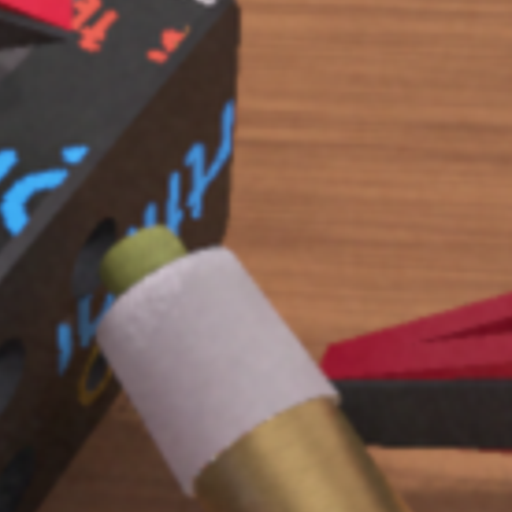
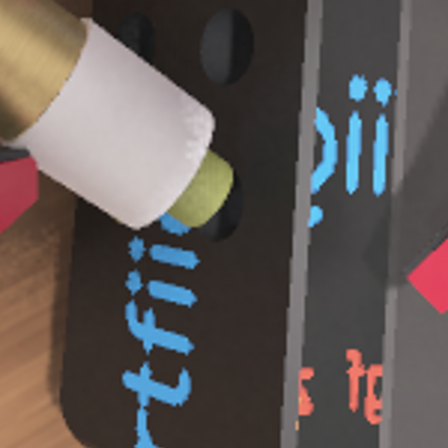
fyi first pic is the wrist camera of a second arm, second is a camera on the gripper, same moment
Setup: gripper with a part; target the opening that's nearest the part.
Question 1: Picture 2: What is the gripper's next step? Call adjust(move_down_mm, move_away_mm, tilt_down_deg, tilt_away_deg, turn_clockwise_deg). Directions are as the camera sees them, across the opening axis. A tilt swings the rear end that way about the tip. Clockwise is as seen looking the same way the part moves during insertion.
adjust(0.5, 4.3, 29, -15, 0)
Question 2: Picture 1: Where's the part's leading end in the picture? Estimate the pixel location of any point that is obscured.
(134, 251)
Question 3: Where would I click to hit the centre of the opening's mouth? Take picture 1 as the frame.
(95, 258)
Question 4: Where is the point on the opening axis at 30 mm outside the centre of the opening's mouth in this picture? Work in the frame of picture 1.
(388, 379)
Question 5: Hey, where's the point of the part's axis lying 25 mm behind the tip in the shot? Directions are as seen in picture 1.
(283, 476)
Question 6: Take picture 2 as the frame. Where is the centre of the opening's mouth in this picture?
(216, 200)
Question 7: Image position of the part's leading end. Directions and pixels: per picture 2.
(209, 196)
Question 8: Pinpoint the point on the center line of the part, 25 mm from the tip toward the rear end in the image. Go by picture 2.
(19, 63)
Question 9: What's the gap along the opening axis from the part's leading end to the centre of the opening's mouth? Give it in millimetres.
4.7 mm
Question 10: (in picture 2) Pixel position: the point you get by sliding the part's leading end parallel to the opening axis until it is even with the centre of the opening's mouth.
(242, 198)
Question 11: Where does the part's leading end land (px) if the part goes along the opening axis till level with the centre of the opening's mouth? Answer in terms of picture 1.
(90, 233)
